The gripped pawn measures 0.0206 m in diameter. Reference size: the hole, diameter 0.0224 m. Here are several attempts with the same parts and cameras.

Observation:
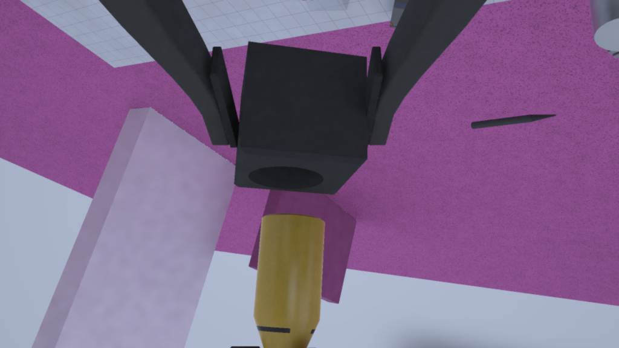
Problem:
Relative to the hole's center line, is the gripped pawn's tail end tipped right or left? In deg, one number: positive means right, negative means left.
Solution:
-2

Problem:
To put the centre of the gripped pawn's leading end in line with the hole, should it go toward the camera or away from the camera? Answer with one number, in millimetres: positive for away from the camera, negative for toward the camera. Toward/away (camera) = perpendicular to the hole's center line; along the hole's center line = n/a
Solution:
-17.0

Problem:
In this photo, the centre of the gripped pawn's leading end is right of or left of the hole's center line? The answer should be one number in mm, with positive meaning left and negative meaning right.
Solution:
-2.8

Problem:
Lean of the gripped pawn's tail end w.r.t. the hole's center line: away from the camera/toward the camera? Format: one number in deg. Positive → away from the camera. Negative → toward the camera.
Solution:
2

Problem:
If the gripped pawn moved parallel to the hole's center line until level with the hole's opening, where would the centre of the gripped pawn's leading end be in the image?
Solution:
(294, 194)

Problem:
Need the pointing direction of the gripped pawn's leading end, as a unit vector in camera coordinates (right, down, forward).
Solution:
[0.06, -0.96, 0.28]

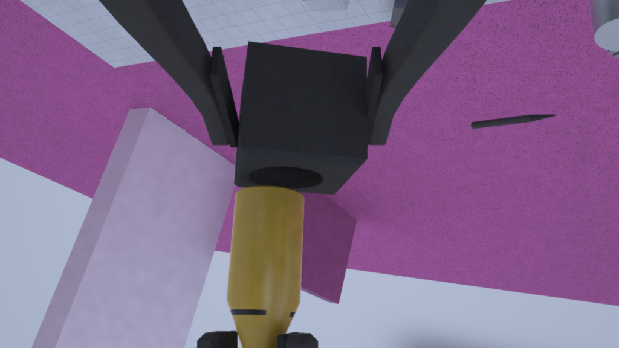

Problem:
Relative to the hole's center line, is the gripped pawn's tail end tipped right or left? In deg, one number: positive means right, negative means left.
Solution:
0

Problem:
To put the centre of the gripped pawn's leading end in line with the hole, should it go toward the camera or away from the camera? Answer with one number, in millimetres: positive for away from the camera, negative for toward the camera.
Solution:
-2.5

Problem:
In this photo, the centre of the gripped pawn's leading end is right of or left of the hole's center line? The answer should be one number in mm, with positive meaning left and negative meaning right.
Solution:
4.5

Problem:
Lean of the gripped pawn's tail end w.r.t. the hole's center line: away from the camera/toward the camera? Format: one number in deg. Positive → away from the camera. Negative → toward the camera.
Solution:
0

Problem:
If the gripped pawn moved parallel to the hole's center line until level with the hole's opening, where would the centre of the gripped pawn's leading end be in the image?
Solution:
(270, 180)

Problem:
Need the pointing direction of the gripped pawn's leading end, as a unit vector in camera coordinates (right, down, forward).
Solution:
[0.03, -0.95, 0.31]

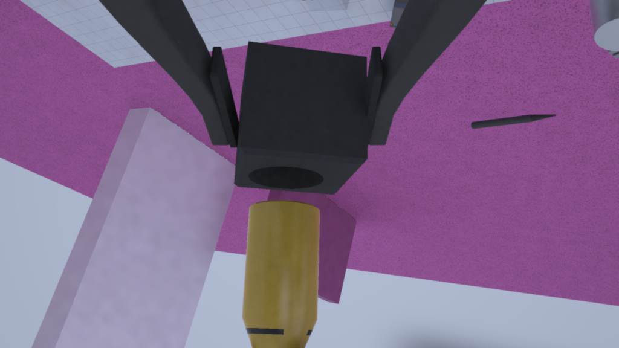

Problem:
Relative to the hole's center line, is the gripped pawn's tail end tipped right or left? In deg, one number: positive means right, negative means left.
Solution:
0

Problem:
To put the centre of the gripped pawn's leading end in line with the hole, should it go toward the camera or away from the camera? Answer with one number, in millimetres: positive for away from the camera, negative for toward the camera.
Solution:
0.0

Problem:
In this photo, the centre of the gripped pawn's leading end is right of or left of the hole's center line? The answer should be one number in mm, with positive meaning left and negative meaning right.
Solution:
0.0

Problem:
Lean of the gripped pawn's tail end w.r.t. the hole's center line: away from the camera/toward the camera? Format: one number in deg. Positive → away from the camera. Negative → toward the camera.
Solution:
0

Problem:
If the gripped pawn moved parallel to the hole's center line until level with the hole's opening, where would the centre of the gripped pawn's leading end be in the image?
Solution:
(286, 178)

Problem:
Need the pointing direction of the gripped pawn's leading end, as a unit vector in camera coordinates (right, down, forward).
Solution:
[0.03, -0.95, 0.31]

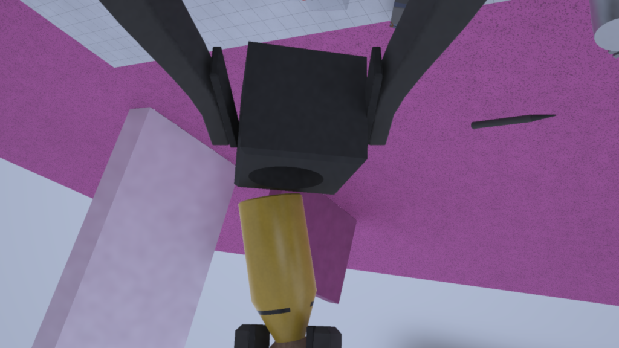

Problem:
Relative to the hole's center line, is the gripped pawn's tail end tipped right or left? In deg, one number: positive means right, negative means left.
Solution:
11

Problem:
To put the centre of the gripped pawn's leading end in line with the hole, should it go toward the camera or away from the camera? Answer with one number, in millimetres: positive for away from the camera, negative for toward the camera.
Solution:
-13.0

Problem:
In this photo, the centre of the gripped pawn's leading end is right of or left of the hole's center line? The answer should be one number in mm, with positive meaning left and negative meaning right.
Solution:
4.6

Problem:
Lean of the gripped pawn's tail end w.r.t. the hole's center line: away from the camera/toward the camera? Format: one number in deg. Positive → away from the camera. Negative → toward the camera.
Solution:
9

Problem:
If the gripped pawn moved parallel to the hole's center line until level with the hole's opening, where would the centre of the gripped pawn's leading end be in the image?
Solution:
(270, 189)

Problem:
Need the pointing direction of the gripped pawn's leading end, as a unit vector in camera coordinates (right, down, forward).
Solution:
[-0.15, -0.98, 0.14]

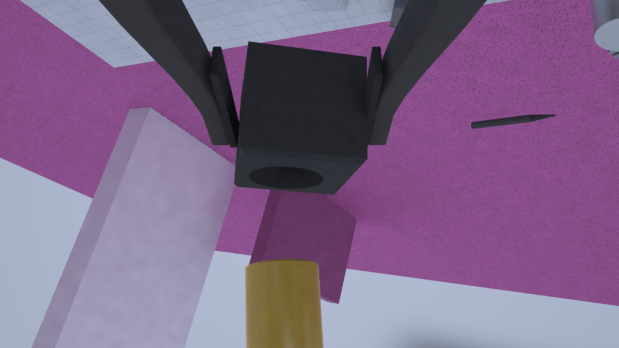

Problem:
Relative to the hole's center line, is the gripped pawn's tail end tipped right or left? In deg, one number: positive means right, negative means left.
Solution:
5

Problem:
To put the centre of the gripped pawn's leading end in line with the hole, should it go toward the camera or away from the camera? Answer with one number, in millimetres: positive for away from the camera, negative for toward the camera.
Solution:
0.2

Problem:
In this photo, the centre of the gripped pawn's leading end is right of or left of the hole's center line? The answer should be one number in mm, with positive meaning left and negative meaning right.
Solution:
0.1

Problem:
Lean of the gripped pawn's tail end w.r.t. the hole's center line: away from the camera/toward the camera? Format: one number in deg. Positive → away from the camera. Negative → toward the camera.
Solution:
-3

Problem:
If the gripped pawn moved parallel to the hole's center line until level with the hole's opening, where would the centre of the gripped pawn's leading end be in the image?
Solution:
(285, 178)

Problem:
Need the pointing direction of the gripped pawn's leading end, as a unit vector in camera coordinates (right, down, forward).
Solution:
[-0.06, -0.94, 0.34]

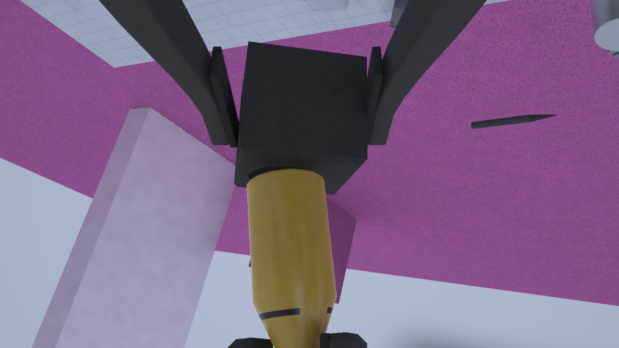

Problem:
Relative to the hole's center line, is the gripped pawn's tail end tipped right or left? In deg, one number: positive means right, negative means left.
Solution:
7

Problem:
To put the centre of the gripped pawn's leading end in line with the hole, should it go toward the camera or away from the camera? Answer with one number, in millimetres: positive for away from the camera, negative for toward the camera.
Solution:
14.2

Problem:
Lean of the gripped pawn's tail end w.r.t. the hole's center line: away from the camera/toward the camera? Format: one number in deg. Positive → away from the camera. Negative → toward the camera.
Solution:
-3

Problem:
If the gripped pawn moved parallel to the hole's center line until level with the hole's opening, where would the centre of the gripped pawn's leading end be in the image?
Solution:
(286, 162)

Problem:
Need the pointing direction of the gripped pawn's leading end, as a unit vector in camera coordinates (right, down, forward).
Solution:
[-0.09, -0.93, 0.35]

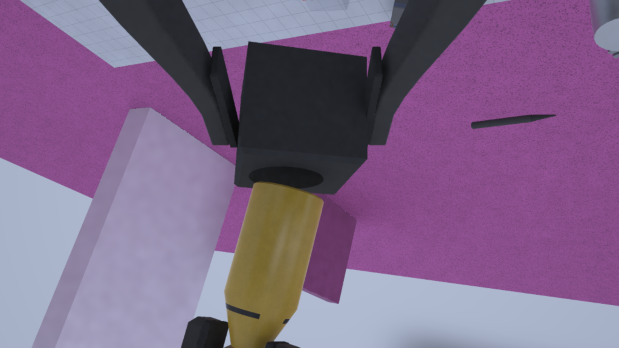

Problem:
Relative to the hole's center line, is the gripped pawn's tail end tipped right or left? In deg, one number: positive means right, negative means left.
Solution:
-12

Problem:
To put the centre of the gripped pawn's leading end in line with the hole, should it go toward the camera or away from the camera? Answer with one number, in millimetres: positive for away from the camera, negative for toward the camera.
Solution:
4.9

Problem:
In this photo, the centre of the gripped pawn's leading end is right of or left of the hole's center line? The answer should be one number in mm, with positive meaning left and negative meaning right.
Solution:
-1.1

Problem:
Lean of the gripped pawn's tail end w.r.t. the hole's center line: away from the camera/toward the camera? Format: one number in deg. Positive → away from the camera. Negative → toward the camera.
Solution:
7

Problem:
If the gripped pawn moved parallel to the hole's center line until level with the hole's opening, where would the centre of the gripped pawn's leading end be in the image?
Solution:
(290, 173)

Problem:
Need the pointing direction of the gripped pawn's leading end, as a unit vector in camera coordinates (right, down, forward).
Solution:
[0.24, -0.95, 0.20]

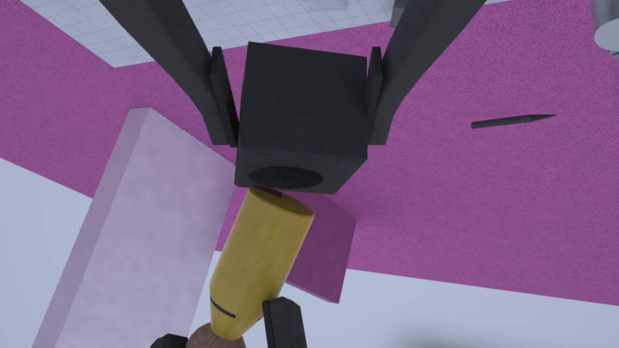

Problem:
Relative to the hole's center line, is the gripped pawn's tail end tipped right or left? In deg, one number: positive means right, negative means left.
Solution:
-21

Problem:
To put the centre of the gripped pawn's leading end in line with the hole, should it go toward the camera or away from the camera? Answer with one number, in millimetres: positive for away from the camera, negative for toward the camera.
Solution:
2.3

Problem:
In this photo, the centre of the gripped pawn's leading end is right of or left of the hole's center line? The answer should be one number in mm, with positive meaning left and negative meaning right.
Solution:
0.7

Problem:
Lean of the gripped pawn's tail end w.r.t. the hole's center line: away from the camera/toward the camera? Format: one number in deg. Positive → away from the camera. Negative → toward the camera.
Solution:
28

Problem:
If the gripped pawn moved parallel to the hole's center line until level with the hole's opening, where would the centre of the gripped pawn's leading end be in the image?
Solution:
(283, 176)

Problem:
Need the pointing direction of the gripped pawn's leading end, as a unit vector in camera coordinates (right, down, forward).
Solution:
[0.40, -0.90, -0.14]
